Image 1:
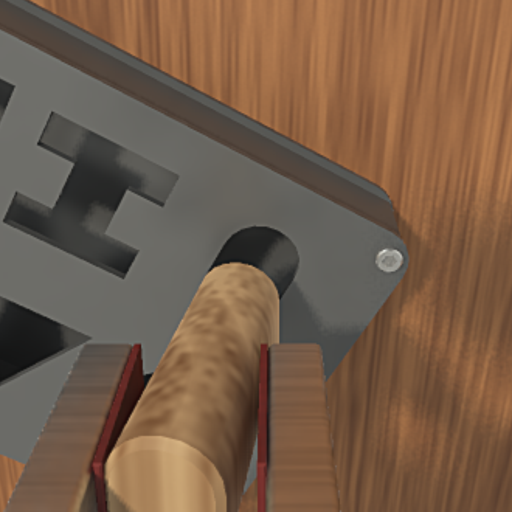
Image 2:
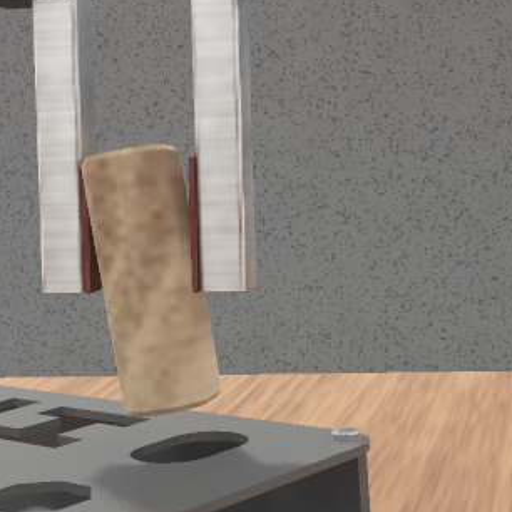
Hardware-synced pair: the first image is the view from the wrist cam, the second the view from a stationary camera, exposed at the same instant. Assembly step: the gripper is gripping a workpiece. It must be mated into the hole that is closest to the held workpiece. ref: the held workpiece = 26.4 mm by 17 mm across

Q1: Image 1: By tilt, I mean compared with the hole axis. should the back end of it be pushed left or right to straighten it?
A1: right
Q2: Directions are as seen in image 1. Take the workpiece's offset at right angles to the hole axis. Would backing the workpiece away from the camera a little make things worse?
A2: Yes
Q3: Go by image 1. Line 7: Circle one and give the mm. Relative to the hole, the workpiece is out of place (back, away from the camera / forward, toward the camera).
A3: Back, away from the camera, 4 mm
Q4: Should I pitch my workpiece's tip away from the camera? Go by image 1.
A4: No.
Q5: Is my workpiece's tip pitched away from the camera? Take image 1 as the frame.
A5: Yes.
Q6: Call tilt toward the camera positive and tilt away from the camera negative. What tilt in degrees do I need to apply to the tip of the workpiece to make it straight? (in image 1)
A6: +3°
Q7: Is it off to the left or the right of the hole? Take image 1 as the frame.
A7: left
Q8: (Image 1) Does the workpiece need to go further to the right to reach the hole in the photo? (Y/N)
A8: Y
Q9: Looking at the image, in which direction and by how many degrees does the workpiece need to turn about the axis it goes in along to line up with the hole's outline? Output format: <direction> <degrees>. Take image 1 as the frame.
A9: clockwise 29
